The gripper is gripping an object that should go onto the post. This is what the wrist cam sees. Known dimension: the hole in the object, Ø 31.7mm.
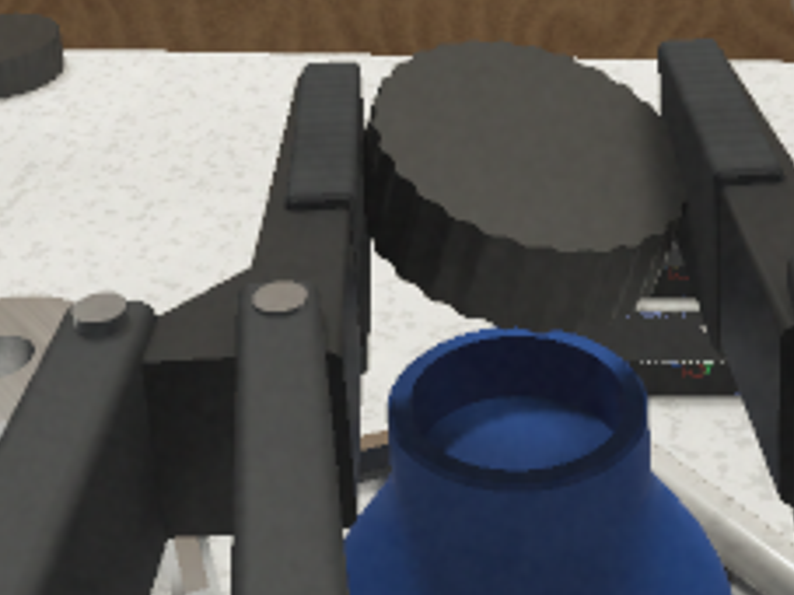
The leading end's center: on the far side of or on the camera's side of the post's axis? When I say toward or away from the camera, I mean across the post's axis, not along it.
camera's side

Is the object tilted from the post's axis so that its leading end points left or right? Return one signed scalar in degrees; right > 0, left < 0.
-16

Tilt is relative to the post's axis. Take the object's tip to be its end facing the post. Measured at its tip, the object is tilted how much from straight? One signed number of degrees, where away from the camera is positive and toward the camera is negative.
+11°
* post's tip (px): [516, 398]
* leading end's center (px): [508, 215]
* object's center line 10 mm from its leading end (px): [529, 145]
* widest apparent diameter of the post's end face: 252 px
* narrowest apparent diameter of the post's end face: 157 px
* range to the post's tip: 18.8 cm
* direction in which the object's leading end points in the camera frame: [-0.19, 0.85, 0.49]
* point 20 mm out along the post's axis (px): [509, 249]
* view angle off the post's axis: 54°
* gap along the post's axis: 25.1 mm
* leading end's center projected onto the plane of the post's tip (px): [517, 405]
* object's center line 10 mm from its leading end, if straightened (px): [504, 134]
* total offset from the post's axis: 1.2 mm
